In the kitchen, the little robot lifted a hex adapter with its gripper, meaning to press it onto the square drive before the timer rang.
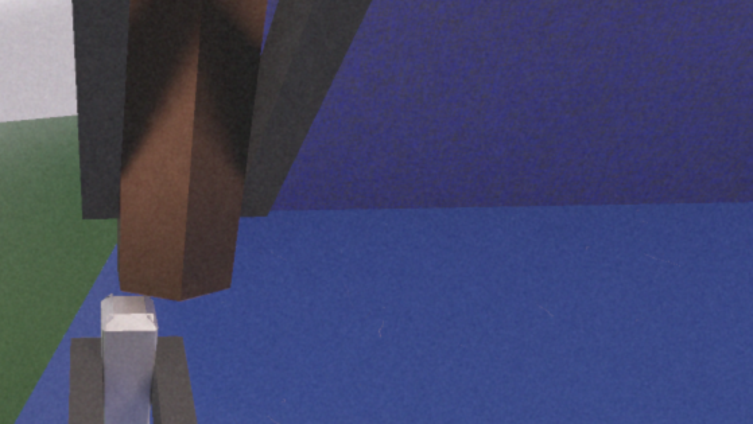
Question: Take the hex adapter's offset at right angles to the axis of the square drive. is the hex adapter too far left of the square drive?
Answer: no
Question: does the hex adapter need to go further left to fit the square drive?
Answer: yes
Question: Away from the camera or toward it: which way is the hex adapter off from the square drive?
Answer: away
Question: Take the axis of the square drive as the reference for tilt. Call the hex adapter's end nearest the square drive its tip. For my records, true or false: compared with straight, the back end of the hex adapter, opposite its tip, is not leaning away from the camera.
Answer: False
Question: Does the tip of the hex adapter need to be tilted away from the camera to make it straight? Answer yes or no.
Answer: yes
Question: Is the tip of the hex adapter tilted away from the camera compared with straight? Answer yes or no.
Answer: no
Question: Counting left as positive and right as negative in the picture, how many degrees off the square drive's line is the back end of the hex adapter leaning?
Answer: 2°
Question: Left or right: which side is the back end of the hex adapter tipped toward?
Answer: Left
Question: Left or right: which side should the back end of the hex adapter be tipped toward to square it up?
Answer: Right
